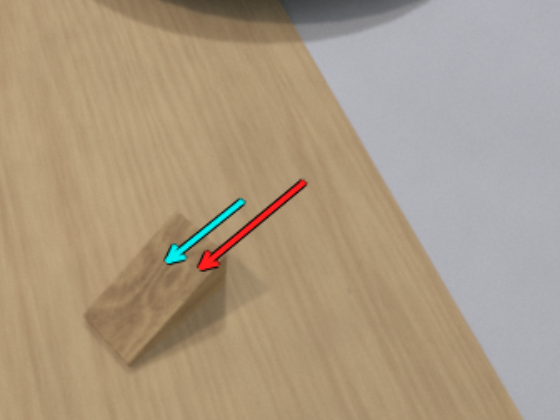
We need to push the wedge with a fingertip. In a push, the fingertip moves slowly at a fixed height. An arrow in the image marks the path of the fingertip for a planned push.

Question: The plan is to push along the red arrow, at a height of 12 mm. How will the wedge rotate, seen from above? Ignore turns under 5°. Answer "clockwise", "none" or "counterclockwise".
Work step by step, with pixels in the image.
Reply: The push goes from [303, 183] to [201, 267].
In the image, it goes mostly left.
The center of mass is at [166, 281]. Projected to the push's height, it's at [165, 275].
The push's line passes below the center of mass.
Pushing left, below the center of mass, turns it clockwise.
Answer: clockwise
